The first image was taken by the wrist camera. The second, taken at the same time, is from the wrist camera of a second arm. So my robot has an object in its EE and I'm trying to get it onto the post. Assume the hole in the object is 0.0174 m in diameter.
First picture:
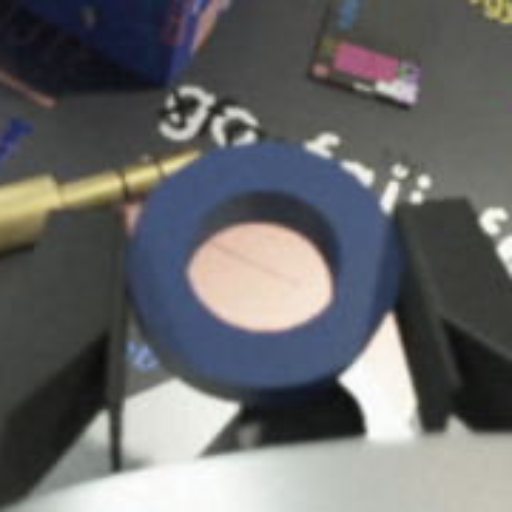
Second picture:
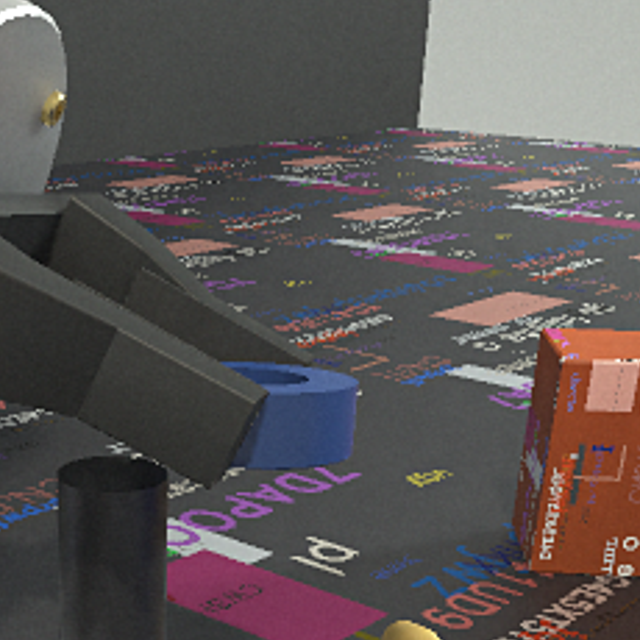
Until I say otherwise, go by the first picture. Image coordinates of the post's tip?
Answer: [304, 428]
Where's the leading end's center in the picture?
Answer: [258, 287]
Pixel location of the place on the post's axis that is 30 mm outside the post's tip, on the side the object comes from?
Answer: [387, 356]
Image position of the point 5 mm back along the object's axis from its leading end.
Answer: [261, 273]
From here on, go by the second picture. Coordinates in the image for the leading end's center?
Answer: [241, 447]
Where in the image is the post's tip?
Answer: [112, 473]
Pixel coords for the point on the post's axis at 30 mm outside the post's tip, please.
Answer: [111, 253]
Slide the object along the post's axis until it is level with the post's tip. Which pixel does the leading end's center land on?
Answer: [240, 473]
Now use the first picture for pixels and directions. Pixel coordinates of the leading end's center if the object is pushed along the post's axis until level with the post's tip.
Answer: [252, 298]
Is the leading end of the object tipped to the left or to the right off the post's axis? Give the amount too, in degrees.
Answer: 7° right
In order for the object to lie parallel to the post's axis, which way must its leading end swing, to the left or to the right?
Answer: Left
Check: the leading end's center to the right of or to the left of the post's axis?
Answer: Left
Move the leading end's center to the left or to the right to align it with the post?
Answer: Right
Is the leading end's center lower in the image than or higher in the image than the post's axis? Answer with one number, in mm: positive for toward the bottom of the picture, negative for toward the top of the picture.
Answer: -17.3
